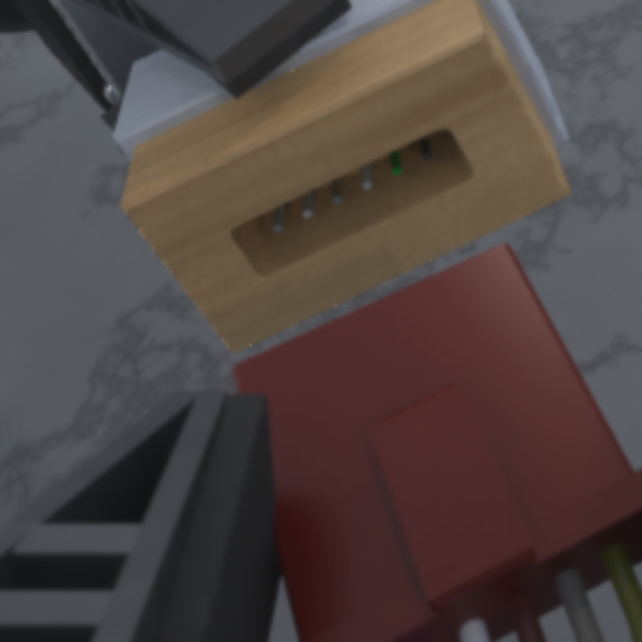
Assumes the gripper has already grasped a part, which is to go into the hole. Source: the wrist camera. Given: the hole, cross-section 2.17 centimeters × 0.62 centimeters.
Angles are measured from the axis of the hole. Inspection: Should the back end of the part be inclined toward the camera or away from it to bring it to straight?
The back end should be inclined 9° toward the camera.

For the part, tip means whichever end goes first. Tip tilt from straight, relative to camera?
9° toward the camera.

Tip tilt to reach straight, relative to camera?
9° away from the camera.

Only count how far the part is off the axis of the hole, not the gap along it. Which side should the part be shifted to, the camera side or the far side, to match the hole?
The far side, 3.9 mm.

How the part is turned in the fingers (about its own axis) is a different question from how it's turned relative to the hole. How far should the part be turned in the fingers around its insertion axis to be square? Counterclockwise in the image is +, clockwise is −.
-9°

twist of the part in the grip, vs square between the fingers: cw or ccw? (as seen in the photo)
ccw

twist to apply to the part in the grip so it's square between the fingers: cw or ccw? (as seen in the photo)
cw

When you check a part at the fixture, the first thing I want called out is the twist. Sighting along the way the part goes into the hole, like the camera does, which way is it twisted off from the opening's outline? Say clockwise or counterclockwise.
clockwise

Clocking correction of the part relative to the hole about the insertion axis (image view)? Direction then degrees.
CCW 13 deg

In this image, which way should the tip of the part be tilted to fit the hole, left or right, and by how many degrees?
Right, 14 degrees

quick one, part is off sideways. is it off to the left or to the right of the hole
to the right

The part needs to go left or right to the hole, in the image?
Left
